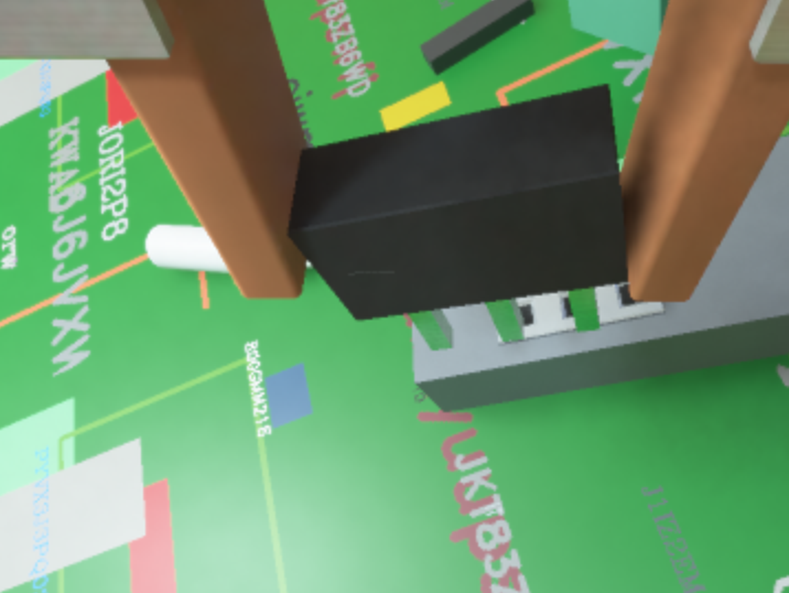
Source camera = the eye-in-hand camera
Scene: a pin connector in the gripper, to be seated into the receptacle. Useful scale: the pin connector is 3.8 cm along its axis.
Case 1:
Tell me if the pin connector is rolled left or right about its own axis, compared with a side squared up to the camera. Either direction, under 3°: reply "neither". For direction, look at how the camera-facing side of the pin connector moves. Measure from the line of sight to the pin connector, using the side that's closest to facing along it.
left
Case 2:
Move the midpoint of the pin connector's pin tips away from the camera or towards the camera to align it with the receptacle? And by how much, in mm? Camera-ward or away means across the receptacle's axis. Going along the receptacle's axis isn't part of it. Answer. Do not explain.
away, 18 mm
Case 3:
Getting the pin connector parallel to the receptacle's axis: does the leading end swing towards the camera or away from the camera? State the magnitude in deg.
away, 4°
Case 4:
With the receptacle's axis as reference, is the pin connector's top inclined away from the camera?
yes
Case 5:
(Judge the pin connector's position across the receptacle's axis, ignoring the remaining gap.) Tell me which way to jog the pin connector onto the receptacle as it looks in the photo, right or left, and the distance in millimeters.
Right, 12 millimeters
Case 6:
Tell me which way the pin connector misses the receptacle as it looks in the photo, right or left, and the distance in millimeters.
Left, 12 millimeters
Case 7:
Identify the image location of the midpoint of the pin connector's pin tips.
[513, 330]
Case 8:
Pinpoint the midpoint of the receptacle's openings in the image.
[575, 303]
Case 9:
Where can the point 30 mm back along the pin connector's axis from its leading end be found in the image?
[462, 205]
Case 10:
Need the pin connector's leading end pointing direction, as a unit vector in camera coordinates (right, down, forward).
[0.26, 0.42, 0.87]
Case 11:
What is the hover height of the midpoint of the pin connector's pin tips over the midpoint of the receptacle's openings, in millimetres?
31 mm
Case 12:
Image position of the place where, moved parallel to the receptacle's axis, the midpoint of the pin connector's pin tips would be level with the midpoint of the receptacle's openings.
[546, 397]
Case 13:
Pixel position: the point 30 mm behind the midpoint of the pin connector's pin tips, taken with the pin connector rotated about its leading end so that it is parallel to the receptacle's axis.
[457, 221]
